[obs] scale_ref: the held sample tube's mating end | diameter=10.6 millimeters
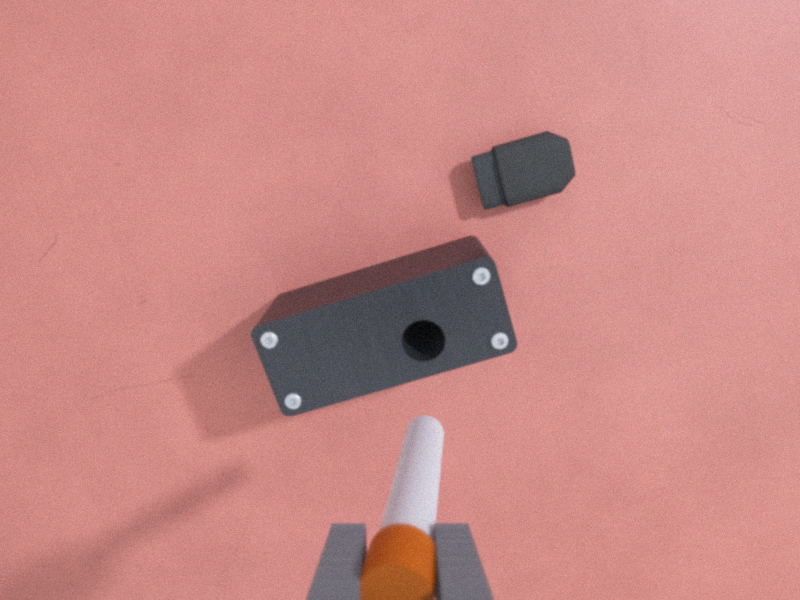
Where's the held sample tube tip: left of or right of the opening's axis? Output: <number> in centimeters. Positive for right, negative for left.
-0.2

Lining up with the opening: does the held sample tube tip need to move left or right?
right

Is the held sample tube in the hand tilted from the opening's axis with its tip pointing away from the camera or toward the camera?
away

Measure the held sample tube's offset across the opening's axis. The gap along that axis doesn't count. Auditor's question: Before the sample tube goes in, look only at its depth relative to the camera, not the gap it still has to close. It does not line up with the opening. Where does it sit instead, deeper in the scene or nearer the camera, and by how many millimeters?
Deeper in the scene, 15 mm

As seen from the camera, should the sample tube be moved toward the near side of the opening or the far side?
near

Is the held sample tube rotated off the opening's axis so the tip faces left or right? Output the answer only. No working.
right

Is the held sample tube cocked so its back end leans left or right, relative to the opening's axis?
left
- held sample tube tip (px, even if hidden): [425, 432]
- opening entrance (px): [423, 340]
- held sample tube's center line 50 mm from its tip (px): [409, 521]
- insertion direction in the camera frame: [0.00, -0.27, 0.96]
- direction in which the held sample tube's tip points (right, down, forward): [0.10, -0.15, 0.98]
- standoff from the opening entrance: 3.3 cm
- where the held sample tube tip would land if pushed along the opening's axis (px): [421, 385]
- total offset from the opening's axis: 1.6 cm
